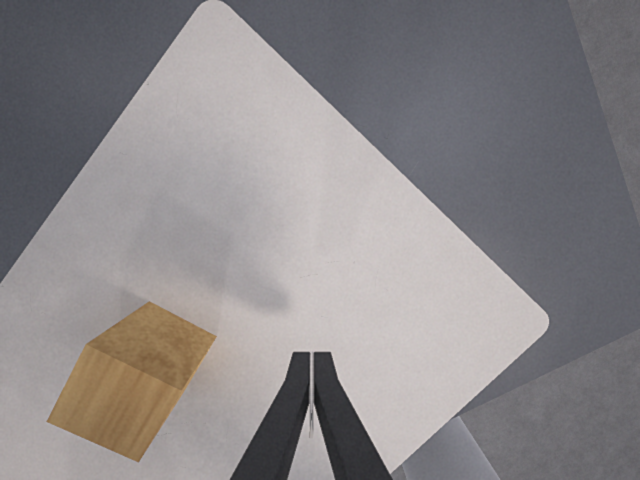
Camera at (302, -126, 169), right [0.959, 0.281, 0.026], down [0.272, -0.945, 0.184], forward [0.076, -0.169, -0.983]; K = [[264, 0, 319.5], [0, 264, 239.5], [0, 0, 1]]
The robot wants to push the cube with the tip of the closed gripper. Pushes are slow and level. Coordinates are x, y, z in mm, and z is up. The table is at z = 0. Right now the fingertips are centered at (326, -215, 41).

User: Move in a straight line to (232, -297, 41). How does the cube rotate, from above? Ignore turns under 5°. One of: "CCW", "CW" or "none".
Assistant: CW

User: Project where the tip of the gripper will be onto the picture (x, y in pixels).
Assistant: (111, 449)

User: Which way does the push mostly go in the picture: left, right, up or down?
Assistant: left

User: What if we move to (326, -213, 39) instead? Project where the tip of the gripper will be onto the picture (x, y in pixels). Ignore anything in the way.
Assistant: (312, 358)

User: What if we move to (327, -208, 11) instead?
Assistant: (315, 324)

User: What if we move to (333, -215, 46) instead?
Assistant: (323, 372)

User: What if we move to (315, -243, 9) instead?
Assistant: (284, 365)

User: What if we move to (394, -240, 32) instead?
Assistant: (407, 415)

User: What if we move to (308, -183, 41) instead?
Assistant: (294, 302)

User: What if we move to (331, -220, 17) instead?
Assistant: (315, 347)
